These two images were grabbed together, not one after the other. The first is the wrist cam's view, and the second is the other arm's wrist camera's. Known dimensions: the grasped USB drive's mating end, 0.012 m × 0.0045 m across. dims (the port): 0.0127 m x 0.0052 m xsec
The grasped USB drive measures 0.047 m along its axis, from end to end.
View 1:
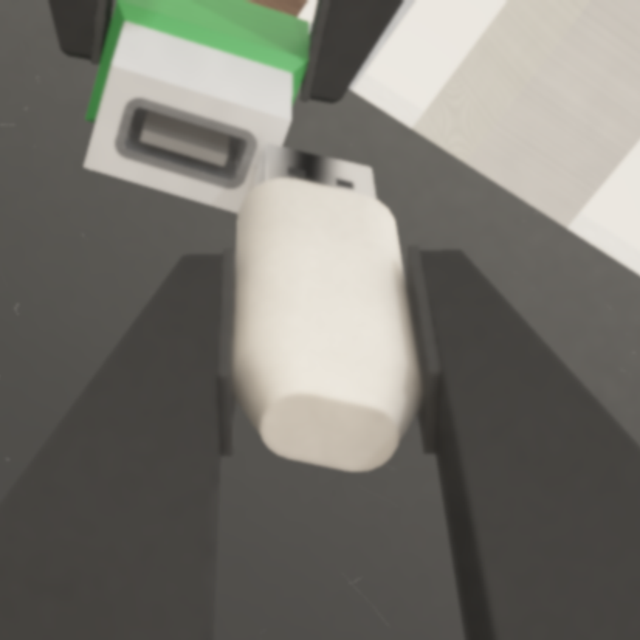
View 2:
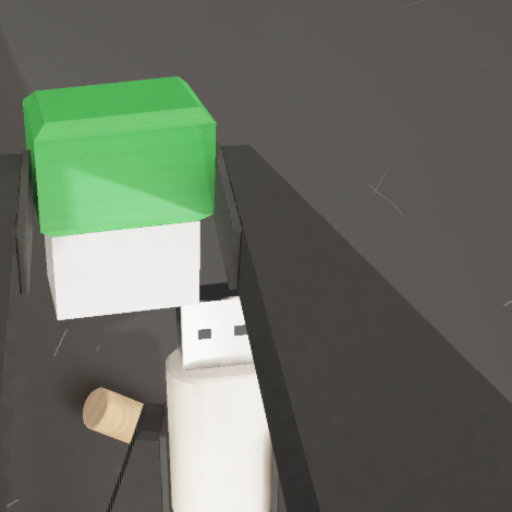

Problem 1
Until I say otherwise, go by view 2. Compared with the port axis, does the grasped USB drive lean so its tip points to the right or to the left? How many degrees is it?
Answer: 2° left
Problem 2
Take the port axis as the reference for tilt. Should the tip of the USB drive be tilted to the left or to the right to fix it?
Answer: The tip should be tilted to the right.
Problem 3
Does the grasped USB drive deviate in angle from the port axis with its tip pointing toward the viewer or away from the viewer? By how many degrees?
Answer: 0°
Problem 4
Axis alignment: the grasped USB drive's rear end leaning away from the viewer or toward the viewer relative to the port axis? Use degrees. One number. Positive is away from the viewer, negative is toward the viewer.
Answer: 0
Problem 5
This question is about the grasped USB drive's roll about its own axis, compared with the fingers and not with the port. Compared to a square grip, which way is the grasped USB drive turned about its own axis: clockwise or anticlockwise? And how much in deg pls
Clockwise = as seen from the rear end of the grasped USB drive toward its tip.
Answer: 16° clockwise
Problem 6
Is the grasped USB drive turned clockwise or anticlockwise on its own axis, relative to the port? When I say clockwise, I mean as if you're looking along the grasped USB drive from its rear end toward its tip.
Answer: anticlockwise
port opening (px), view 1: (185, 144)
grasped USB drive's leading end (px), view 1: (313, 172)
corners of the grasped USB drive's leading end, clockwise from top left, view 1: (264, 141), (372, 166), (360, 203), (254, 178)
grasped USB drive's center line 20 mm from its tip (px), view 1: (319, 266)
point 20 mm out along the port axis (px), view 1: (170, 232)
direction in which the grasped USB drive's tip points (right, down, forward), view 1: [0.04, -0.58, 0.81]
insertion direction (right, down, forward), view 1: [0.06, -0.57, 0.82]
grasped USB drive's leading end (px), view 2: (219, 290)
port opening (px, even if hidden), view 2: (120, 289)
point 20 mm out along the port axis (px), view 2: (124, 400)
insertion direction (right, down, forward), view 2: [-0.08, -0.88, -0.47]
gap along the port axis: 1.0 mm
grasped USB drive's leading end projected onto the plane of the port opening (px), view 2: (219, 284)
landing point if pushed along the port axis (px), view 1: (312, 168)
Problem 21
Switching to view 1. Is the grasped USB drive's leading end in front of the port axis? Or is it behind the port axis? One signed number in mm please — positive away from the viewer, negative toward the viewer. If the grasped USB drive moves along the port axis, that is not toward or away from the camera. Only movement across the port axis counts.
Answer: 1.7
